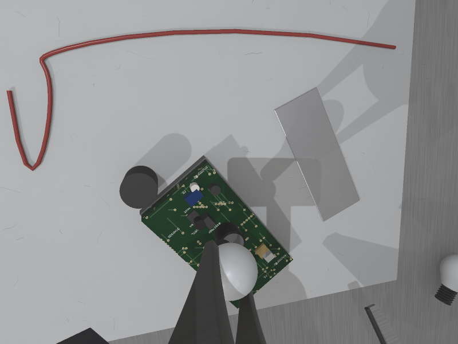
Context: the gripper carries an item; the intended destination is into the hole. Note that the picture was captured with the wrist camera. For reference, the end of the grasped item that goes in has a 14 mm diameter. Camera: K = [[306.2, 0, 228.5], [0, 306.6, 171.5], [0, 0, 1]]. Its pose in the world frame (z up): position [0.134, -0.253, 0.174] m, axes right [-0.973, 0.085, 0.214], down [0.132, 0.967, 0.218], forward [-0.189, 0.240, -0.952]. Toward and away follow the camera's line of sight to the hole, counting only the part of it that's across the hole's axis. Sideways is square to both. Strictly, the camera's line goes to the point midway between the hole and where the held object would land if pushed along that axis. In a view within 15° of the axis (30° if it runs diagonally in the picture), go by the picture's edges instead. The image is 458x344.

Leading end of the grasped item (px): (221,249)
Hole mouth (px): (232,244)
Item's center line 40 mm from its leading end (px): (233,278)
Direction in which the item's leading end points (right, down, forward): [-0.17, -0.12, 0.98]
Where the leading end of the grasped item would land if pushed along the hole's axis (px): (217,241)
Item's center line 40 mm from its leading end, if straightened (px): (240,289)
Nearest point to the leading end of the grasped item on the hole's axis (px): (237,252)
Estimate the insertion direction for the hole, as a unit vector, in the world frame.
[0.04, -0.06, -1.00]
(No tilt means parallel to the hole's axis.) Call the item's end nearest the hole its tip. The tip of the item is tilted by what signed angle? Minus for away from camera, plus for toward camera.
-10°
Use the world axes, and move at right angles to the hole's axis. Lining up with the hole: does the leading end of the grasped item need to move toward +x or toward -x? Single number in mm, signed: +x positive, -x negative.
-10.0
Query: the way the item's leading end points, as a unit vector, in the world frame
[-0.03, 0.11, -0.99]
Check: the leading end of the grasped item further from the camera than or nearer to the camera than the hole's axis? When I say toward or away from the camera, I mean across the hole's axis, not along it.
Nearer
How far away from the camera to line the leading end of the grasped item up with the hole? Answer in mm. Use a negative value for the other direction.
+7.5
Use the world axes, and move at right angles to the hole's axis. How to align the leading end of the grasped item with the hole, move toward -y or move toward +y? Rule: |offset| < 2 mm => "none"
+y
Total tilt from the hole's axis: 10 degrees
